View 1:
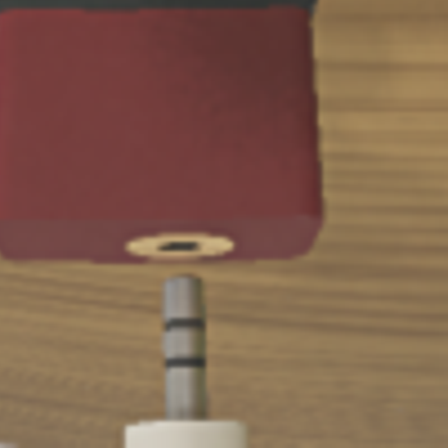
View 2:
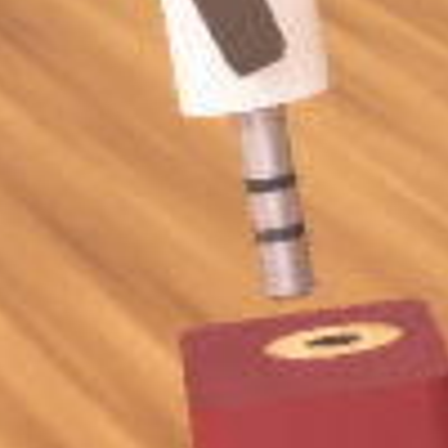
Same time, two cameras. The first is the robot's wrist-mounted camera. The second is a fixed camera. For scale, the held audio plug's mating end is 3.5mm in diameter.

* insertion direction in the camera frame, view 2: [0.14, 0.98, 0.17]
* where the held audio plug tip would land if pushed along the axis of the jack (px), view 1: (183, 240)
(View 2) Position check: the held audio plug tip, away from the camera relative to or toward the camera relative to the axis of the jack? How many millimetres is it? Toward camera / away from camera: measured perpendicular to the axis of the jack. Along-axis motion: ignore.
away, 0.1 mm
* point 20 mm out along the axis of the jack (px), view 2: (295, 55)
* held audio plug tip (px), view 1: (183, 277)
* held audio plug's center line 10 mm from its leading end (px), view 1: (186, 384)
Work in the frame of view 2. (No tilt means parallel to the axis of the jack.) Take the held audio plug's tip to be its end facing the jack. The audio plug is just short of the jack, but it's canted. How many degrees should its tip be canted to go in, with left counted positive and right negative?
+2°
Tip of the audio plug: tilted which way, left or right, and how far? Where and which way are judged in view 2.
2° to the right
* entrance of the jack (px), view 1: (180, 246)
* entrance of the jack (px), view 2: (333, 341)
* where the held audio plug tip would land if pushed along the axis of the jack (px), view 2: (298, 345)
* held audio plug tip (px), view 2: (291, 297)
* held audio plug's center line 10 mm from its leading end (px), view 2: (266, 155)
